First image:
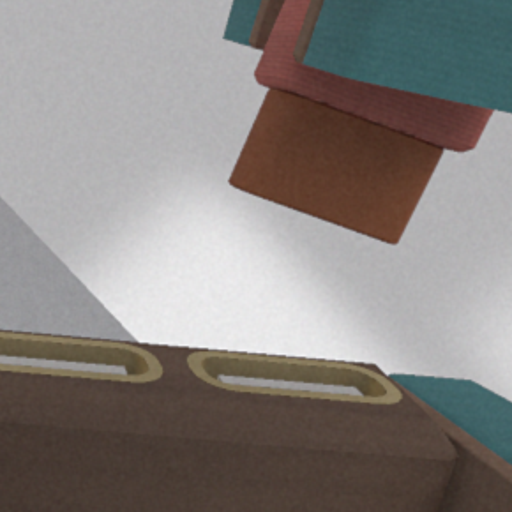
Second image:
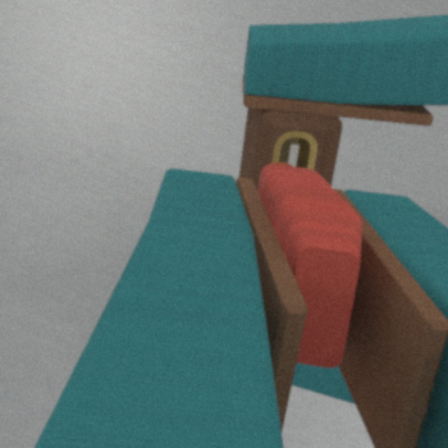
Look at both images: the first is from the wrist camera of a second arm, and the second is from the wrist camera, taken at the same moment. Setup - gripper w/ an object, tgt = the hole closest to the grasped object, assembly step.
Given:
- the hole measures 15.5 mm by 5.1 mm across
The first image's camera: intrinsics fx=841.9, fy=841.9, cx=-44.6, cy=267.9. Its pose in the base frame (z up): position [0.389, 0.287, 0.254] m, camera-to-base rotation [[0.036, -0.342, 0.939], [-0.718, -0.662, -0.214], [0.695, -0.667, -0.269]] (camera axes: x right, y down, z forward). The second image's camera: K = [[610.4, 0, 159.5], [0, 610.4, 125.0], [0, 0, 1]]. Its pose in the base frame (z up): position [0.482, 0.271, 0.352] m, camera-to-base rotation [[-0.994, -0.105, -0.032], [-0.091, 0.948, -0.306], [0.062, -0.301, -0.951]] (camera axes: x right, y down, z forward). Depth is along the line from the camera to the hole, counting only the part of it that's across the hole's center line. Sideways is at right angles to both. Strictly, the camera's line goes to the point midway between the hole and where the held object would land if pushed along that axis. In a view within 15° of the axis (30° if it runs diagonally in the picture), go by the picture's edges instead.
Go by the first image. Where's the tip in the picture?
(310, 214)
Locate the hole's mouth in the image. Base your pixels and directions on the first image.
(292, 376)
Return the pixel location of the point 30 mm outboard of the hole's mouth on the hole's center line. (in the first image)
(389, 11)
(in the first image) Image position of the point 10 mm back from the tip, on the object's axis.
(363, 102)
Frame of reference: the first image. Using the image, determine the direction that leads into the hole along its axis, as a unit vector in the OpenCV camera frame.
[-0.10, 0.93, 0.34]
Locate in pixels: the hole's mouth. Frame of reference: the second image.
(290, 178)
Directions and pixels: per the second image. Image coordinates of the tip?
(275, 209)
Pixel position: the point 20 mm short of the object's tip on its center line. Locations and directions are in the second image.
(294, 250)
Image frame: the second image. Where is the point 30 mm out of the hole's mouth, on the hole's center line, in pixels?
(335, 277)
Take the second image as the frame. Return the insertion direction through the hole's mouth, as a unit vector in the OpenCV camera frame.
[0.01, -0.35, 0.94]
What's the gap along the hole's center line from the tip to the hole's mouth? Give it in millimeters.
13.0 mm
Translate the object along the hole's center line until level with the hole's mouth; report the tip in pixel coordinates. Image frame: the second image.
(262, 173)
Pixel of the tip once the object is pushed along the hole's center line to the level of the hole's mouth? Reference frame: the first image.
(275, 351)
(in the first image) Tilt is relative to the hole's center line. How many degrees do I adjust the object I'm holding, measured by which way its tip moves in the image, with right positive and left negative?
10°
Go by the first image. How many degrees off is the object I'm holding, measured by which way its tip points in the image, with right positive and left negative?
-10°
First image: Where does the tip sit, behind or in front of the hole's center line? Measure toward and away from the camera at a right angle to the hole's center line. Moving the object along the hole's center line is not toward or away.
Behind
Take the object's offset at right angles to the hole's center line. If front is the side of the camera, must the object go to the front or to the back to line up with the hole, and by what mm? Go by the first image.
To the front, 4.8 mm.
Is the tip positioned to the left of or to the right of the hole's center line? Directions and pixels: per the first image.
Left
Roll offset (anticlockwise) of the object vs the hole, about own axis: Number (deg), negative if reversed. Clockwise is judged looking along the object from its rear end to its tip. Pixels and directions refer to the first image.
-3
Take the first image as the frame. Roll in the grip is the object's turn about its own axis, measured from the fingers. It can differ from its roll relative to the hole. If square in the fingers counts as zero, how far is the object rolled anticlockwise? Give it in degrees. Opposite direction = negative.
-1
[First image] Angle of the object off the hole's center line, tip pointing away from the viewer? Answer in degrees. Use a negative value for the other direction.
-10
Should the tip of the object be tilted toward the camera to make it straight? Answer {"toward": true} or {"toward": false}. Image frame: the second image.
{"toward": true}
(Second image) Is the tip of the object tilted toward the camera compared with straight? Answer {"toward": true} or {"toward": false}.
{"toward": false}
